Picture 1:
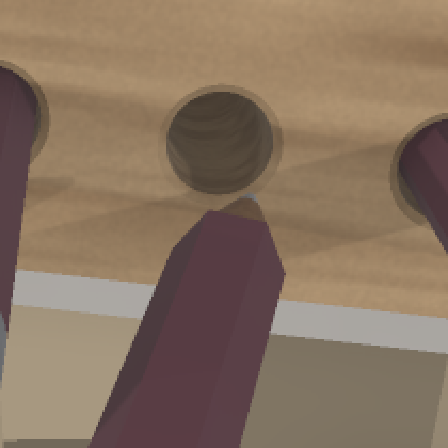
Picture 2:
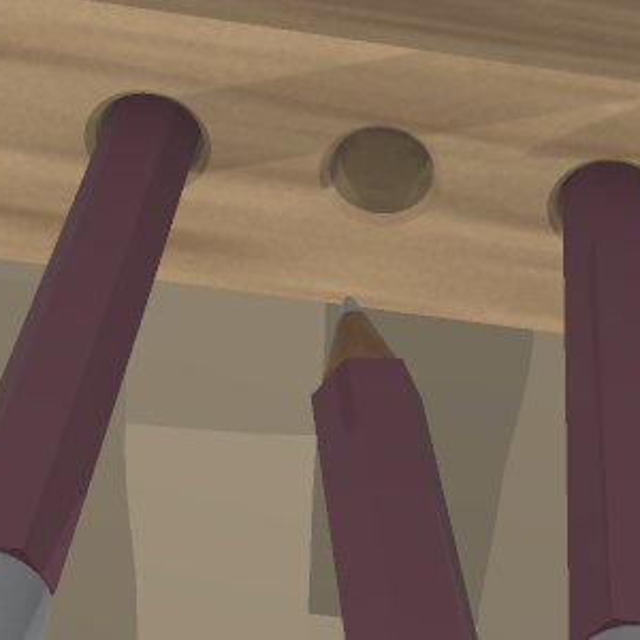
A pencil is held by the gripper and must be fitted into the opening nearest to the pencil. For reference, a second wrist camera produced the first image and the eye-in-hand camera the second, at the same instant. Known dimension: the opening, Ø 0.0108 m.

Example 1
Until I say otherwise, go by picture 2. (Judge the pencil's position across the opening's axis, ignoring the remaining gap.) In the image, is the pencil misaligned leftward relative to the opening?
Yes

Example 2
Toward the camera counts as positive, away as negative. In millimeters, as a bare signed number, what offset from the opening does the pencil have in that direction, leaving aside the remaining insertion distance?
-0.8

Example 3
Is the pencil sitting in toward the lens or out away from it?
out

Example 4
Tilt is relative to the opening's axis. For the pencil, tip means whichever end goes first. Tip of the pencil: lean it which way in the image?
Right

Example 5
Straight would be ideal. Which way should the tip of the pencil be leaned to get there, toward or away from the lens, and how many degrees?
Toward the lens, 6°

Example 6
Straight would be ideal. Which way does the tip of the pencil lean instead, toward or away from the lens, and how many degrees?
Away from the lens, 6°
